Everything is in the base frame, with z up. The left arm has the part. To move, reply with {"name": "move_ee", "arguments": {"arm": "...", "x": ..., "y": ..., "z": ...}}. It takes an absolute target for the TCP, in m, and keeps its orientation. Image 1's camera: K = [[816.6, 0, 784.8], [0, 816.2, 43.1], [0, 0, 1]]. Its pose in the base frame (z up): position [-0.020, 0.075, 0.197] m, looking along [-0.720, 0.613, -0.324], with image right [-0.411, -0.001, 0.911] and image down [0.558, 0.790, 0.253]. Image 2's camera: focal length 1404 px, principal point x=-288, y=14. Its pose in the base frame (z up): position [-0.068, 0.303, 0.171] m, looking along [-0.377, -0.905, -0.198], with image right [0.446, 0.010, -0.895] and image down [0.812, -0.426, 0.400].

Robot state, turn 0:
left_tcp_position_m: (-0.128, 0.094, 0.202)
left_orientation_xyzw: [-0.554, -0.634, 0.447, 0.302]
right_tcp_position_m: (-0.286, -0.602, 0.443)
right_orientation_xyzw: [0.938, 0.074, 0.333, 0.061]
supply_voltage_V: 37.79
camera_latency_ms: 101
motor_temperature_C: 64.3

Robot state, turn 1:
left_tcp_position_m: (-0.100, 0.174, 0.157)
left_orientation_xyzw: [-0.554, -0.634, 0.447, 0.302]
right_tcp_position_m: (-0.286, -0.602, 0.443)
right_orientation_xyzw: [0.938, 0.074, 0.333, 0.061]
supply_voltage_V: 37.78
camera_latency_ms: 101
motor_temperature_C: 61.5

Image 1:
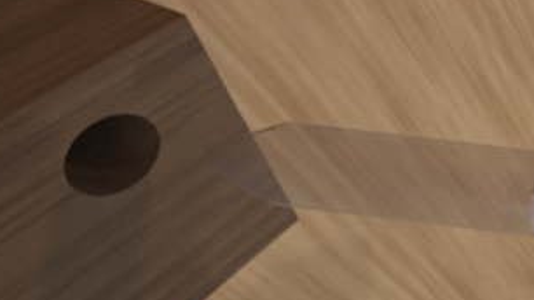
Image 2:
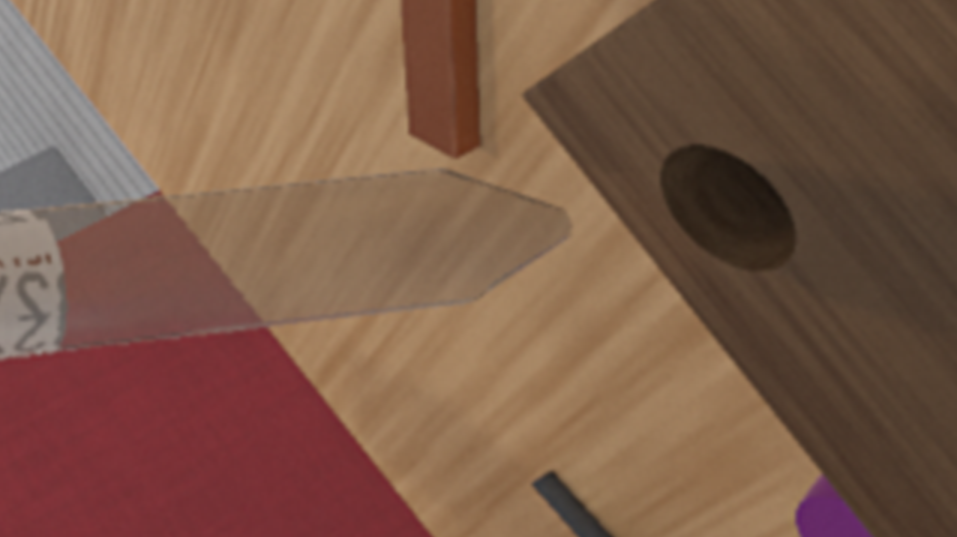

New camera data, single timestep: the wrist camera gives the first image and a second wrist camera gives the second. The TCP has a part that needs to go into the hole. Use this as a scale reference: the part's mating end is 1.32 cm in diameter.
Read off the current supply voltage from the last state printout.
37.78 V

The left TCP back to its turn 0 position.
{"name": "move_ee", "arguments": {"arm": "left", "x": -0.128, "y": 0.094, "z": 0.202}}

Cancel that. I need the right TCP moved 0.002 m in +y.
{"name": "move_ee", "arguments": {"arm": "right", "x": -0.286, "y": -0.600, "z": 0.443}}
